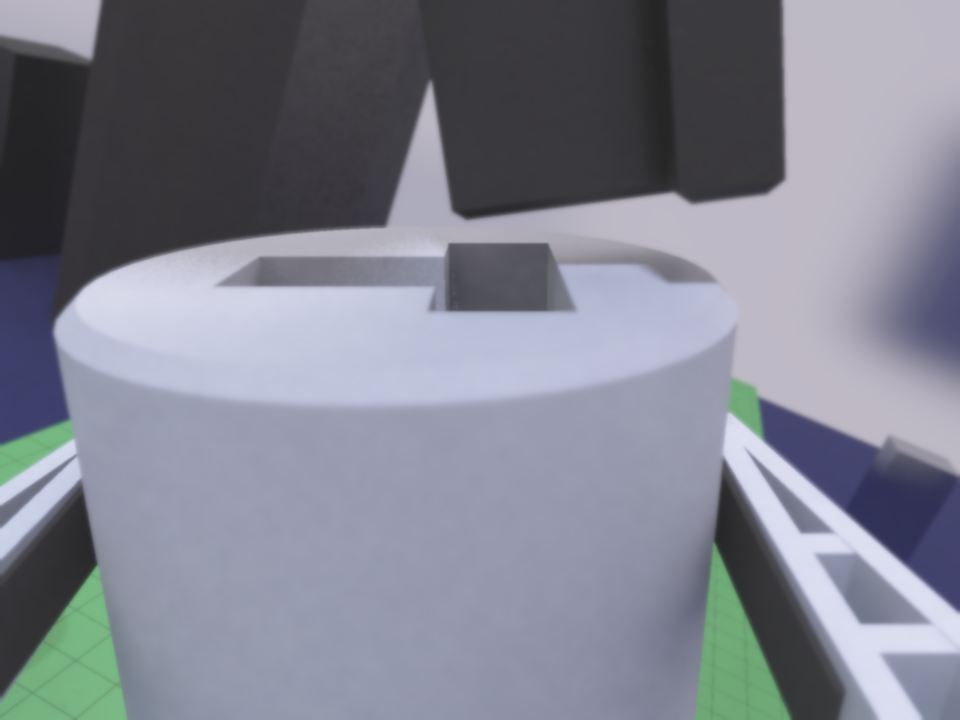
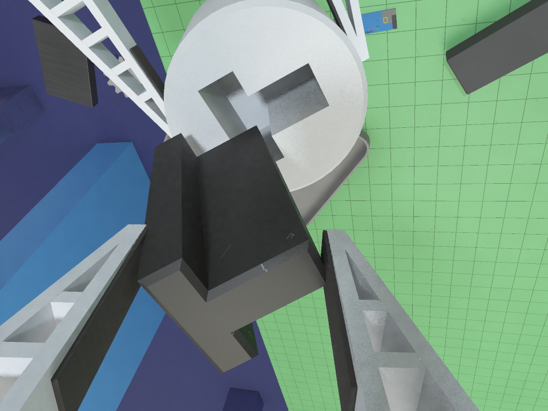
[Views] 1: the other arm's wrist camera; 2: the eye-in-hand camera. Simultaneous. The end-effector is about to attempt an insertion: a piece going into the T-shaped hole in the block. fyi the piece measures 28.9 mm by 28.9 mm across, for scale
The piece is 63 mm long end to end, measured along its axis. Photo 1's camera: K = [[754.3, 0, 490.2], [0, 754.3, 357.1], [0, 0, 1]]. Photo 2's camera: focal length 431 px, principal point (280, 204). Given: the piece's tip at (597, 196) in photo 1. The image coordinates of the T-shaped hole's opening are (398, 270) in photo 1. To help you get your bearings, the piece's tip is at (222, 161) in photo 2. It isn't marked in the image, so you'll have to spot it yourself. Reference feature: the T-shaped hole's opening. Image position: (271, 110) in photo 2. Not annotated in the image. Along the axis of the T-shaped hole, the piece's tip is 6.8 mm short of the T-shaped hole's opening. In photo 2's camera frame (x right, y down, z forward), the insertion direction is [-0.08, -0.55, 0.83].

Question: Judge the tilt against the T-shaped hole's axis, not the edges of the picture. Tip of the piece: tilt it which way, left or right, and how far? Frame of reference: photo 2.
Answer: 7° to the right
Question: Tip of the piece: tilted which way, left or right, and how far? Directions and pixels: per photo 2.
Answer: 7° to the left
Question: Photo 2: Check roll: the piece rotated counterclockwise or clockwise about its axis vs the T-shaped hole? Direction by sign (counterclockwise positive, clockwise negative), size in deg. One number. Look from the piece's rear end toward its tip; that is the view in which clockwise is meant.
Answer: -3
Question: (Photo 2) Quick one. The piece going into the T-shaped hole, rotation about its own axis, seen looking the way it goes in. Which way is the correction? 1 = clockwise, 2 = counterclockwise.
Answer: 2
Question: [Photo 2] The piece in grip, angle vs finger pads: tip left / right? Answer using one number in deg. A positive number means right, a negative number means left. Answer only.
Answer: -12
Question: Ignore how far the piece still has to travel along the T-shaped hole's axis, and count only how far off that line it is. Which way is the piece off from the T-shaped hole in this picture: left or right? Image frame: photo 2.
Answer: left
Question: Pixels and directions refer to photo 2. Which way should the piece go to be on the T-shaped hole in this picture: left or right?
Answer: right
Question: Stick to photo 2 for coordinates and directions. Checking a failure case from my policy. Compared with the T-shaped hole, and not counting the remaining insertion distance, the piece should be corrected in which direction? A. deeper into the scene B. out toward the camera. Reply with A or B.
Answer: B
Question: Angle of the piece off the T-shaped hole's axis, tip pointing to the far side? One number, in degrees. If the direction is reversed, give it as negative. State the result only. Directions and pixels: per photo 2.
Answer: +4
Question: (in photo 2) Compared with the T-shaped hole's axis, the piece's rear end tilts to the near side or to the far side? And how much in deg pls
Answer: Near side, 4 degrees
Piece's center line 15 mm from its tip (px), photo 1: (582, 40)
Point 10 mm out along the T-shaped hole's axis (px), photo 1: (394, 167)
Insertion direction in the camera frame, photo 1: [0.00, 0.95, 0.31]
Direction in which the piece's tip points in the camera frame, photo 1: [0.14, 0.94, 0.31]
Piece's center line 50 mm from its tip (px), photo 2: (243, 257)
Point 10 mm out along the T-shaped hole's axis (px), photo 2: (274, 123)
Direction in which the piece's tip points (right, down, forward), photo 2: [-0.20, -0.48, 0.85]
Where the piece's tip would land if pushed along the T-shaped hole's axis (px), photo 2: (223, 151)
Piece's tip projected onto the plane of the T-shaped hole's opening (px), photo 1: (594, 261)
